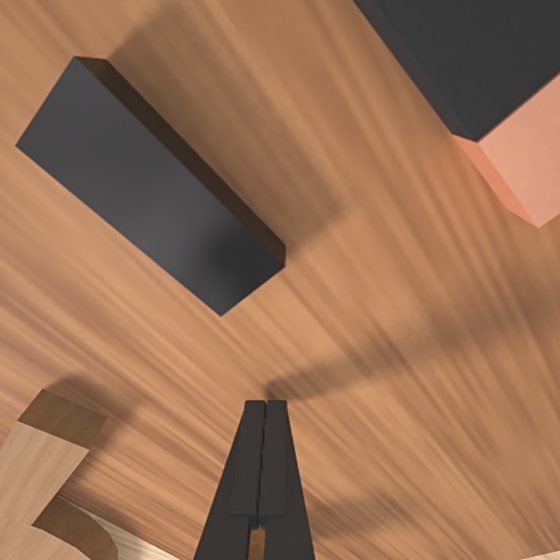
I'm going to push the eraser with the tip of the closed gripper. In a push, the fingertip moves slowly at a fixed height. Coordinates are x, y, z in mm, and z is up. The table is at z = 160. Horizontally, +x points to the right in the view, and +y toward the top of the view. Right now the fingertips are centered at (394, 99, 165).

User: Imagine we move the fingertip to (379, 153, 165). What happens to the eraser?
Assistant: It slides along with almost no turn.
